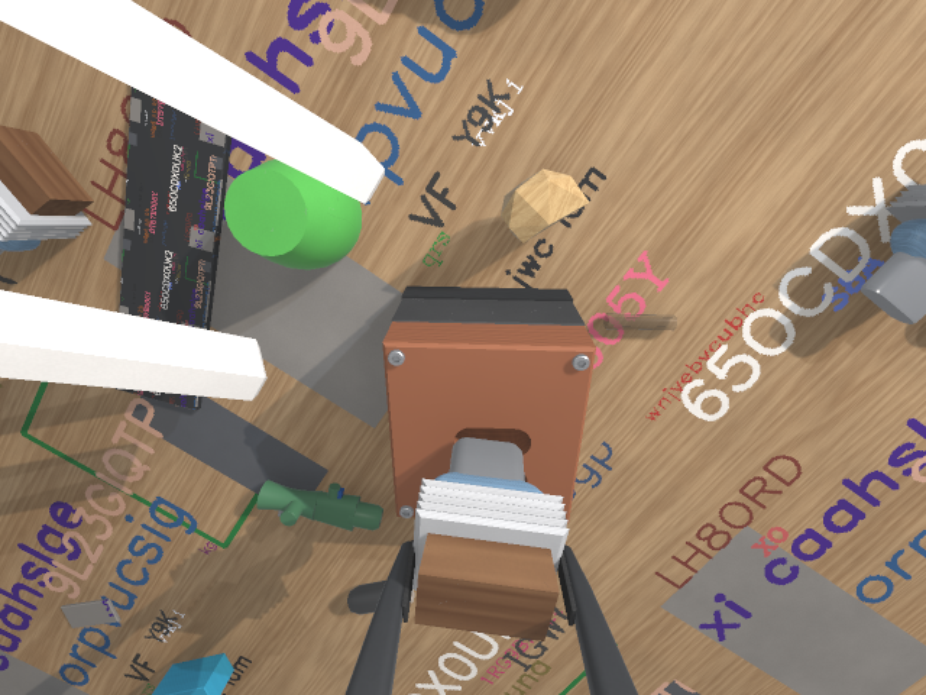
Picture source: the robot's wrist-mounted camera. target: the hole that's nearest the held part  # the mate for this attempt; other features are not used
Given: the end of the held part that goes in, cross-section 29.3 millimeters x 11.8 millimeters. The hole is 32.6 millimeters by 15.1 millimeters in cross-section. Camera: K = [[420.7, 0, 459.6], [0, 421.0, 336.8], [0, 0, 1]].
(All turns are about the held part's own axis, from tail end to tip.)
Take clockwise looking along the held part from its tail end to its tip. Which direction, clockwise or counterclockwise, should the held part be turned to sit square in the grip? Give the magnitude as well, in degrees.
counterclockwise, 5.1°
